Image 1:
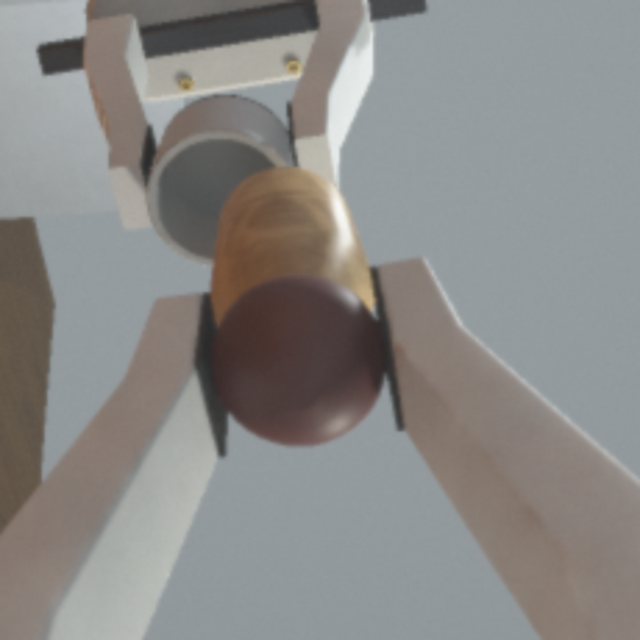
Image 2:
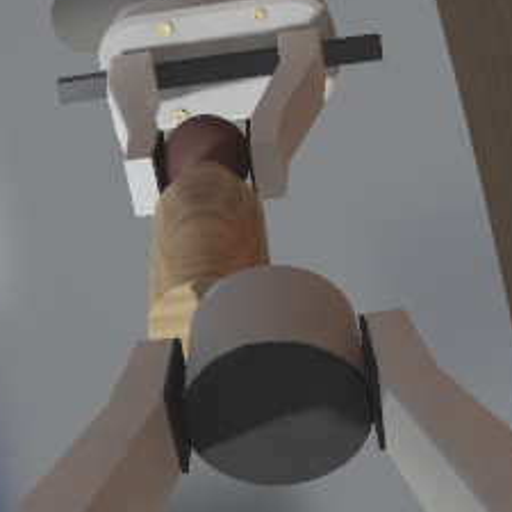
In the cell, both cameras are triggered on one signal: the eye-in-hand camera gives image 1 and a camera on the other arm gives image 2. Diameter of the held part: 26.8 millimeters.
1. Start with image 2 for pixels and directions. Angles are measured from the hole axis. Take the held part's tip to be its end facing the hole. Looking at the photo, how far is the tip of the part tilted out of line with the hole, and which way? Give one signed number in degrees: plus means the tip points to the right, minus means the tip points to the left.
4°

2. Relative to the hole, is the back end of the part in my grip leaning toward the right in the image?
No

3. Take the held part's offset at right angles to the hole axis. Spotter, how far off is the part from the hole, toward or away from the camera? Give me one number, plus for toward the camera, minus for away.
-6 mm

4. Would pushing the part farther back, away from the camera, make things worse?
Yes

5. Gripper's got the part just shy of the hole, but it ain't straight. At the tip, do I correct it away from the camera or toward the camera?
Toward

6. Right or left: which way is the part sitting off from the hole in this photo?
left
